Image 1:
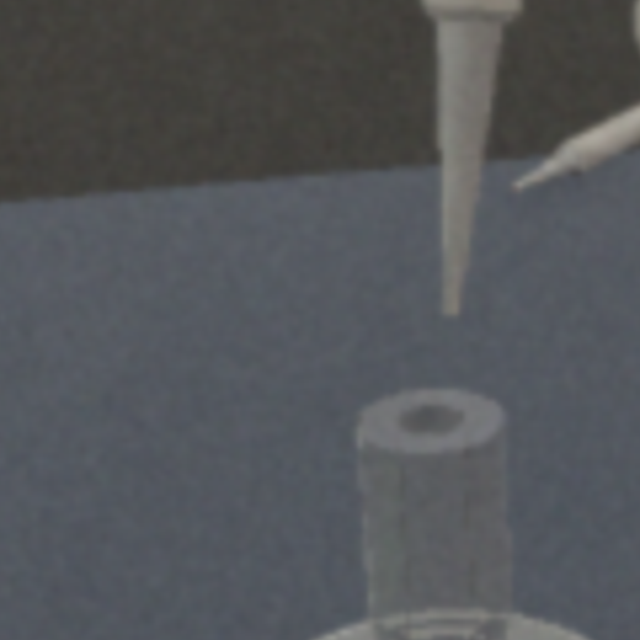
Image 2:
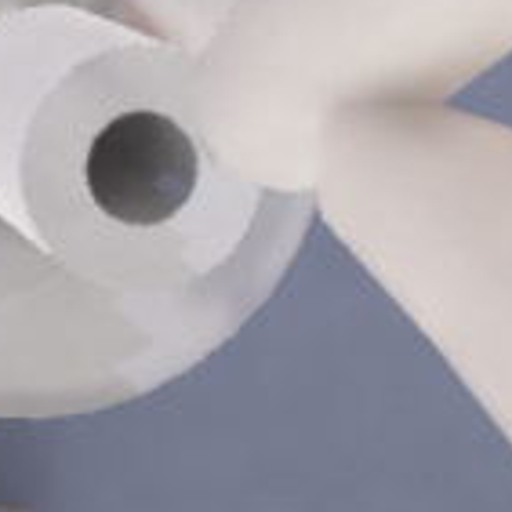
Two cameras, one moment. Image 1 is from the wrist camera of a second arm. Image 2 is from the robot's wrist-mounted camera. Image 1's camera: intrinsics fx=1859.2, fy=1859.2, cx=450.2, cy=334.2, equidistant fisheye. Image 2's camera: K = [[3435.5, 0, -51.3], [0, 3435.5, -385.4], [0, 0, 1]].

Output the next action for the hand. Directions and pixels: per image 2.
Swing the grasped pipette's tail end 7° right and 14° toward the bottom of the picture, pivoting on its tip. Shift the grasped pipette 1.6 mm left and 1.4 mm toward the bottom of the picture. Then push it straight in.
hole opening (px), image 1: (431, 420)
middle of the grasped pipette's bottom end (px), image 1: (452, 313)
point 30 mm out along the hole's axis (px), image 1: (414, 66)
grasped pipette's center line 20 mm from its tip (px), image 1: (467, 64)
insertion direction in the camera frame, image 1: [0.04, 0.92, 0.39]
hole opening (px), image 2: (142, 168)
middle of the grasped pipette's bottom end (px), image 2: (219, 163)
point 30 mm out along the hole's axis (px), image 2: (299, 261)
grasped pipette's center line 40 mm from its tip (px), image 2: (348, 33)
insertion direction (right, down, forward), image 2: [-0.16, 0.03, 0.99]
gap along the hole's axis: 9.6 mm
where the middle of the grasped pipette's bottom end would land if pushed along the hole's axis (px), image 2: (173, 139)
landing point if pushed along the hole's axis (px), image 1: (456, 420)
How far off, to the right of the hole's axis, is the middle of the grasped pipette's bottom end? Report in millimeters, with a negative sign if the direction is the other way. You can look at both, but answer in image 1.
+2.1
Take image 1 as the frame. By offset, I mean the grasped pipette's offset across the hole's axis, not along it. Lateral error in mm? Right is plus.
2.1 mm
